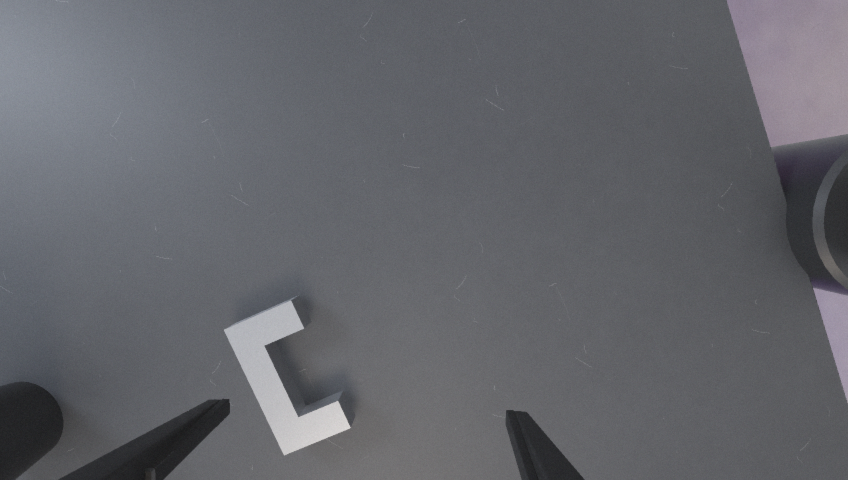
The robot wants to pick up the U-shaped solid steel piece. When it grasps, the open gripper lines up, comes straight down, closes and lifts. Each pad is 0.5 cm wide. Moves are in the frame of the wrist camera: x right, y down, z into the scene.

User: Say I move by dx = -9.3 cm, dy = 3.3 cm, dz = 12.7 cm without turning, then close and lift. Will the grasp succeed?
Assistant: Yes.

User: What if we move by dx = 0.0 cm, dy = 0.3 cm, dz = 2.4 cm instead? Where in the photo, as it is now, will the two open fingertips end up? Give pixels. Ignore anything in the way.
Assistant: (261, 387) and (492, 396)

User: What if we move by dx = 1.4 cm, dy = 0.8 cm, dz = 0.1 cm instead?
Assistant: (281, 432) and (554, 444)

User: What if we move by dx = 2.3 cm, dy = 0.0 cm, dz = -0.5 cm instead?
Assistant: (308, 412) and (595, 423)

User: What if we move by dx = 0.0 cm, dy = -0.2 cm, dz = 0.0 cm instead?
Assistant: (230, 400) and (505, 411)

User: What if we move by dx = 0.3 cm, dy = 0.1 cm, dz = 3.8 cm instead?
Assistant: (284, 370) and (495, 378)

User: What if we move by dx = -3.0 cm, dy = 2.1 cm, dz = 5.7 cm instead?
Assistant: (218, 405) and (405, 412)
